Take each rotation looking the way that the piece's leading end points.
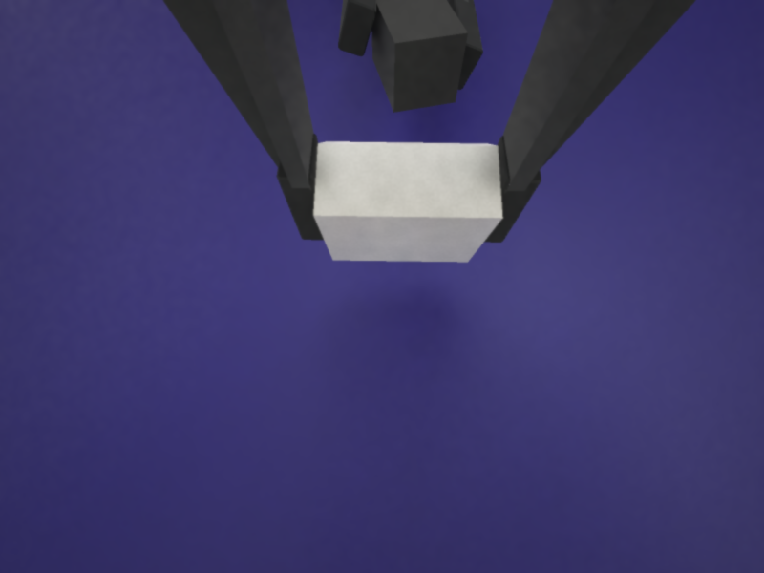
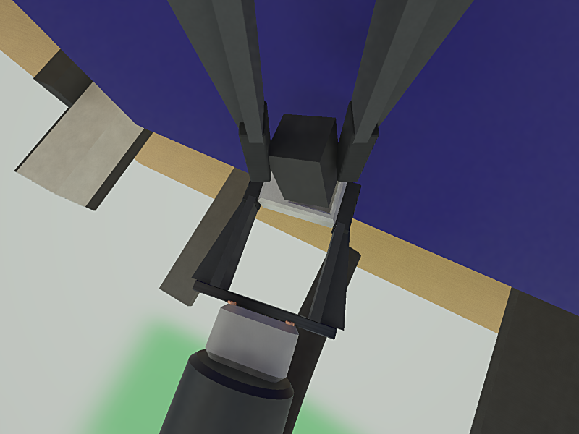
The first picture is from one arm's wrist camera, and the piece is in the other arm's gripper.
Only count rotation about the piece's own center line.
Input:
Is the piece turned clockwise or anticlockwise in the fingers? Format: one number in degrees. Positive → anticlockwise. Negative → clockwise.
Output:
-19
